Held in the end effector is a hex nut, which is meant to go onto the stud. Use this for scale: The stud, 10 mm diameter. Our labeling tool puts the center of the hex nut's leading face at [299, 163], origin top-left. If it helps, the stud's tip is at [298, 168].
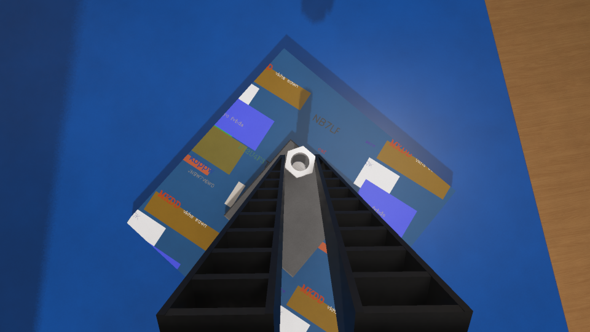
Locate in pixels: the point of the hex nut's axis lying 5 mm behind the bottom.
[300, 162]
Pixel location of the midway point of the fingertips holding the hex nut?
[299, 159]
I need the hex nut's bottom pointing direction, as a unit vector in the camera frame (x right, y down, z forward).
[0.00, 0.11, 0.99]
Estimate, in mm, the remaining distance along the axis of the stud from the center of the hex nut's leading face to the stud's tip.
Hard to tell from nearly end-on: roughly 8 to 30 mm. A look from the side would help.
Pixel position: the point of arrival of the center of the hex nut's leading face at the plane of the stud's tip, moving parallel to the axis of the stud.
[299, 166]
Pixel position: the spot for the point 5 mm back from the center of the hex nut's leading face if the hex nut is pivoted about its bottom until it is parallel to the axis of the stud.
[300, 162]
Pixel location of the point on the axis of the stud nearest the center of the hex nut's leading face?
[299, 165]
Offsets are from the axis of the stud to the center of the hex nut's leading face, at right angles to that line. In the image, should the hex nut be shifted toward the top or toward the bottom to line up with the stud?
Toward the bottom
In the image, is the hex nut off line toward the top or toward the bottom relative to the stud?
Toward the top
